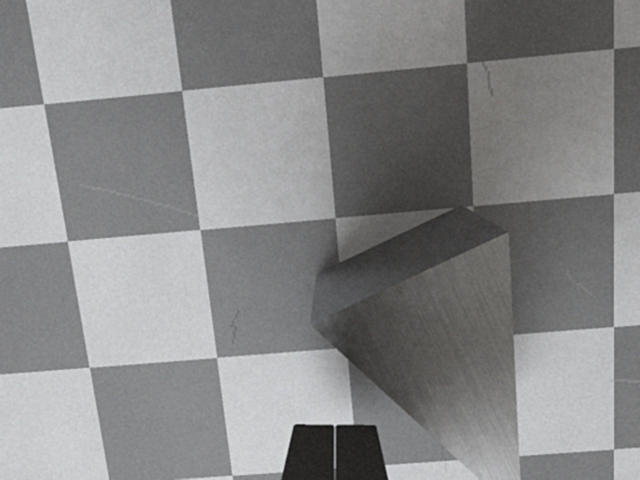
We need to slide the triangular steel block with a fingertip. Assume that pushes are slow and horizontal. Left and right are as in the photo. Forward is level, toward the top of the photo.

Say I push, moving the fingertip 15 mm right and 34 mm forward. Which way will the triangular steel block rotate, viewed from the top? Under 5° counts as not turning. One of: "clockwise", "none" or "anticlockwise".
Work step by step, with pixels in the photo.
The push goes from [334, 474] to [419, 301].
In the photo, it goes mostly up.
The center of mass is at [430, 328]. Projected to the push's height, it's at [438, 344].
The push's line passes left of the center of mass.
Pushing up, left of the center of mass, turns it clockwise.
Answer: clockwise

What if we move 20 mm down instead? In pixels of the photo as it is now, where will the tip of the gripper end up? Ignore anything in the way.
[334, 421]

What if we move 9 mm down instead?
[334, 450]
